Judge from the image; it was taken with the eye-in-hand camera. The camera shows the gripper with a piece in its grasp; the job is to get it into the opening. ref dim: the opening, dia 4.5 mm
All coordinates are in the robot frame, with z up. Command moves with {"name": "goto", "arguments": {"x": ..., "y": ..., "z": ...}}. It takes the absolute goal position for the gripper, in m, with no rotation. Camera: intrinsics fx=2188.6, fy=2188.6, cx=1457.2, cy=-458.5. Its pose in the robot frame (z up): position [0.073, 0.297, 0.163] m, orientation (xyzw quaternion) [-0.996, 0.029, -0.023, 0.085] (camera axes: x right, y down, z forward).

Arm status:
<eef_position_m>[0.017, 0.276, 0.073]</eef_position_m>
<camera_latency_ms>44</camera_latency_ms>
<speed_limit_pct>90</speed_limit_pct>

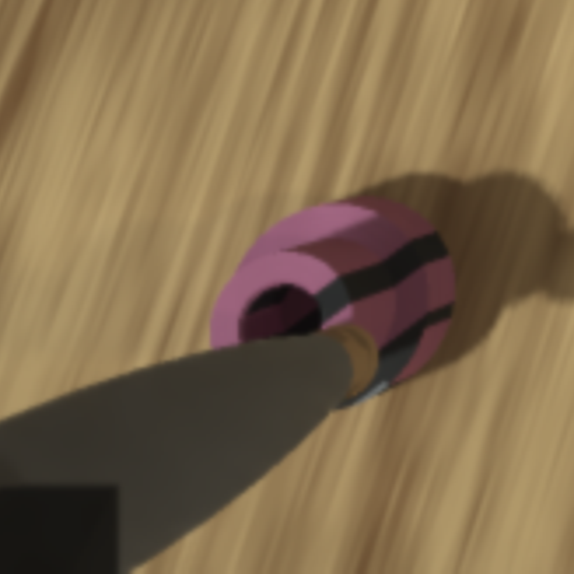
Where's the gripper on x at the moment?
0.017
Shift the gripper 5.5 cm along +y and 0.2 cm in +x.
{"name": "goto", "arguments": {"x": 0.019, "y": 0.331, "z": 0.073}}
